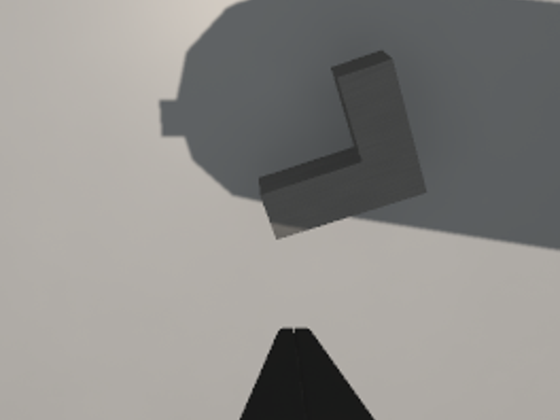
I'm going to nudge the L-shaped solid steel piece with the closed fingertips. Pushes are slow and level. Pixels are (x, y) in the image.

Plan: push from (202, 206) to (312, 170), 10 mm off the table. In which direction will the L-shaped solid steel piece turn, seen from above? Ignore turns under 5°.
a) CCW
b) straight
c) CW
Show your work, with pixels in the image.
In the image, it goes mostly right.
The center of mass is at (351, 157).
The push's line passes through the center of mass.
Pushing right, through the center of mass, slides it with almost no turn.
Answer: b
